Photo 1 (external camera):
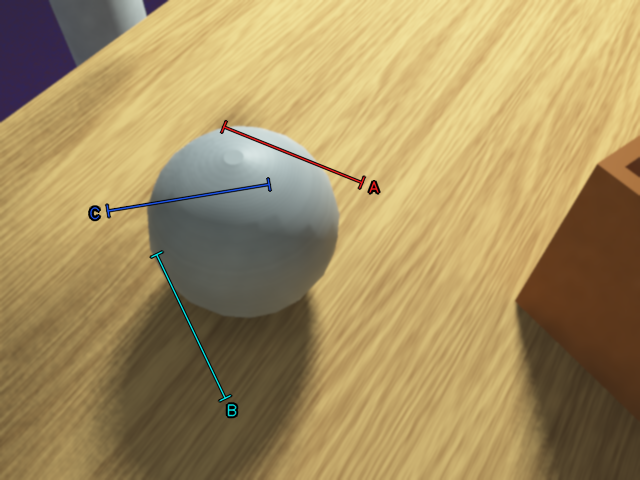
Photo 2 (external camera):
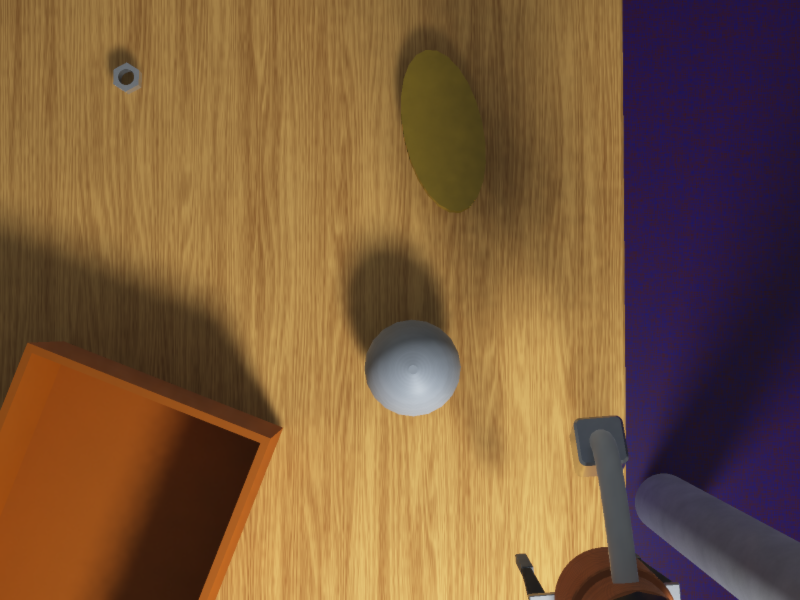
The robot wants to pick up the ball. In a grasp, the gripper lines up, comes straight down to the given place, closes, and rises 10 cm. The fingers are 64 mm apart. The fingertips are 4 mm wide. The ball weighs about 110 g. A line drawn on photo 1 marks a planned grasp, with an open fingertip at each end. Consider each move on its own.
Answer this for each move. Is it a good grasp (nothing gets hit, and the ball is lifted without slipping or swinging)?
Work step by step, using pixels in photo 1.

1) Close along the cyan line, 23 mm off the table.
Open fingertips: [156, 254] and [225, 398]
Way in: a finger hits the ball at [149, 210].
Answer: No.

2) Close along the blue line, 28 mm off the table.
Open fingertips: [108, 210] and [269, 184]
Way in: a finger hits the ball at [265, 130].
Answer: No.
